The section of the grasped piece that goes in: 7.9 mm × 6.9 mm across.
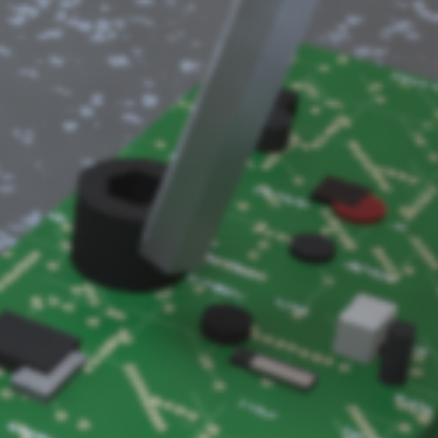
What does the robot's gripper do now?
Swing the grasped piece's top 9° to the left and 16° away from the viewer, pivoting on its leading end. Twist it 8° anticlockwise, as seen from its top. Move the grasped piece 4.7 mm to the left and 17.6 mm away from the viewer. Then slide it straight in.
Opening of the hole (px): (138, 187)
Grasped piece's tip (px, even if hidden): (172, 250)
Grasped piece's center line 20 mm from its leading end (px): (220, 132)
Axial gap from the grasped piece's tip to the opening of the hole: 3.0 mm
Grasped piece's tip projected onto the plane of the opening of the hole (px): (169, 272)
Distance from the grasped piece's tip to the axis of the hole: 18.2 mm
